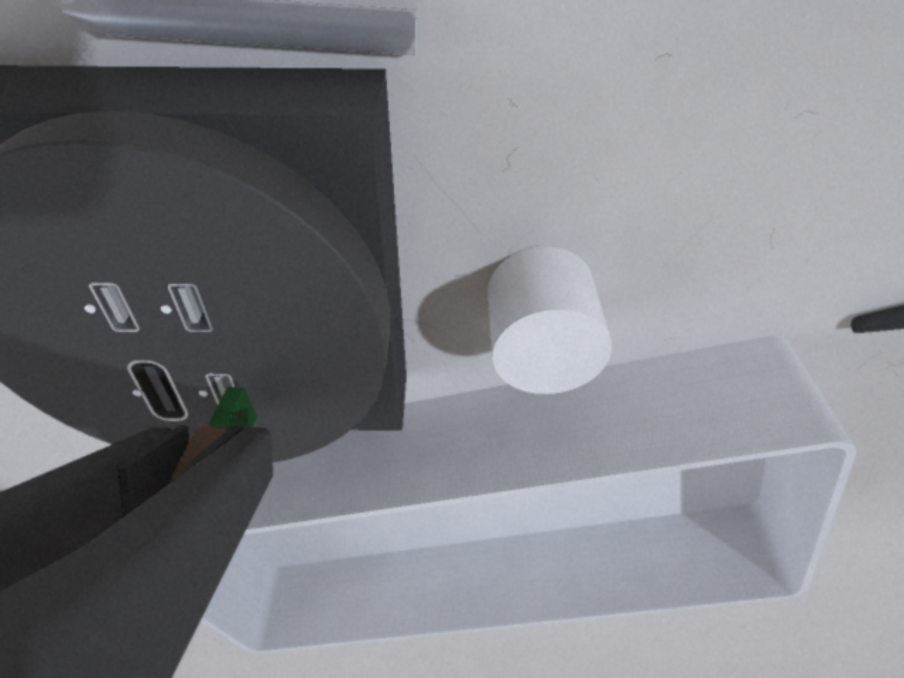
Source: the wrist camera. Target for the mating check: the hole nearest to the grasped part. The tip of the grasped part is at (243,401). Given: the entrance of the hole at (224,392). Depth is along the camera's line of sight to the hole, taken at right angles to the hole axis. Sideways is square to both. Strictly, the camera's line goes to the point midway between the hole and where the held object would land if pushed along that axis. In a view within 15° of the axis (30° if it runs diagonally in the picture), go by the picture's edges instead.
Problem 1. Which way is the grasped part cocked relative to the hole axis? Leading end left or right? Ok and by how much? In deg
right, 5°
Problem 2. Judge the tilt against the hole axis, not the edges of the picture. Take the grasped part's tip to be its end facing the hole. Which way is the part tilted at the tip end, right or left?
Right
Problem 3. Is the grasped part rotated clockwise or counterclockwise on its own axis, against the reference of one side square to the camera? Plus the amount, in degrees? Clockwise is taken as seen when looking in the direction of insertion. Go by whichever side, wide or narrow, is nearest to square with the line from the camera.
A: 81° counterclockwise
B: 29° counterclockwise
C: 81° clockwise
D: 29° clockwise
B
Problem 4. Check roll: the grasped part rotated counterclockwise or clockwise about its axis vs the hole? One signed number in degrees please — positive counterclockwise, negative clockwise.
0
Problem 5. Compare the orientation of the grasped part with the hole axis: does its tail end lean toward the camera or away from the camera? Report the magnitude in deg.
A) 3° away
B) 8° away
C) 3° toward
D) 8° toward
B
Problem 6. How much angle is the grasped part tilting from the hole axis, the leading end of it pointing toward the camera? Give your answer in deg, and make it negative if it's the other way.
8
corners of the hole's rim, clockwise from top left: (207,375), (228,375), (241,408), (221,408)
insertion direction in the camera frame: [0.00, -0.69, 0.73]
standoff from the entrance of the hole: 3 mm
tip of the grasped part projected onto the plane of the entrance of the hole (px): (246,392)
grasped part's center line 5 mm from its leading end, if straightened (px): (237,417)
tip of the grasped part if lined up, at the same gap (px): (221,401)
